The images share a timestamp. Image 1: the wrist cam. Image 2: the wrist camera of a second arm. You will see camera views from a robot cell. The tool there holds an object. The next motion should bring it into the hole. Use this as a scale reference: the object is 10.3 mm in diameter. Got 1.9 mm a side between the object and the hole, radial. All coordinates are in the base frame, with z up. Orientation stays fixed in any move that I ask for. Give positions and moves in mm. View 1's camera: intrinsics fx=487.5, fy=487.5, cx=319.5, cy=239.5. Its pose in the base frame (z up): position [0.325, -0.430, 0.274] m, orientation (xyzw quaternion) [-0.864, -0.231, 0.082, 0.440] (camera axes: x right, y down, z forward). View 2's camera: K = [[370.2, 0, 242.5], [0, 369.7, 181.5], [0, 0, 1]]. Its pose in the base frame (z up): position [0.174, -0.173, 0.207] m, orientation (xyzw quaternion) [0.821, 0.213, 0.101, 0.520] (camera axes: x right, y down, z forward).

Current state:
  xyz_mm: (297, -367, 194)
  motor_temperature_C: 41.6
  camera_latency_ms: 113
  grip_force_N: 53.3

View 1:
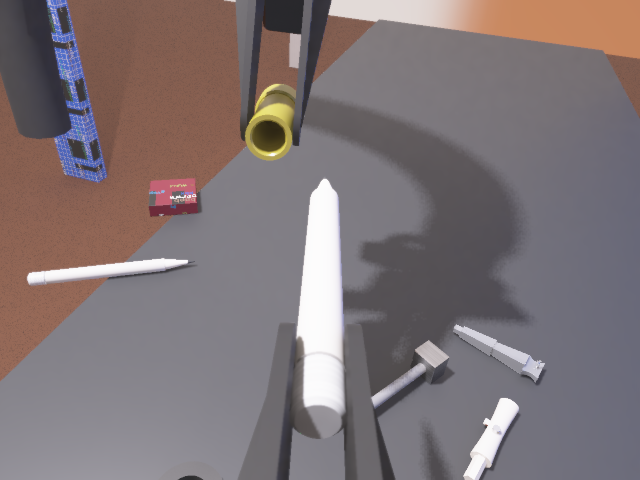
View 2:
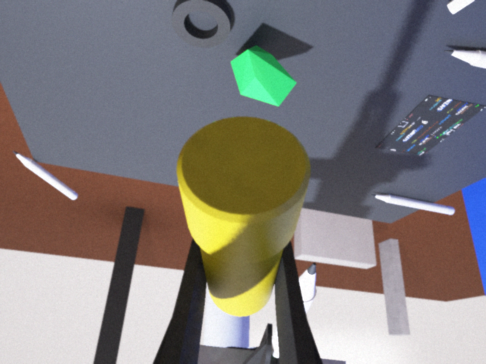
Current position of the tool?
(297, -367, 194)
